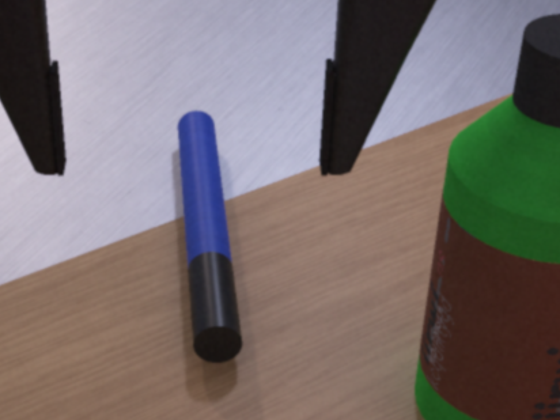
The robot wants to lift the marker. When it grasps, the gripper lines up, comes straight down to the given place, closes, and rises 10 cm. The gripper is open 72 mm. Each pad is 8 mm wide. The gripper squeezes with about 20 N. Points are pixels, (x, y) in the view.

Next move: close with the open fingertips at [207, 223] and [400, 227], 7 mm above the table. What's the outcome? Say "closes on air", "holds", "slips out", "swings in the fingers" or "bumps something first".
bumps something first
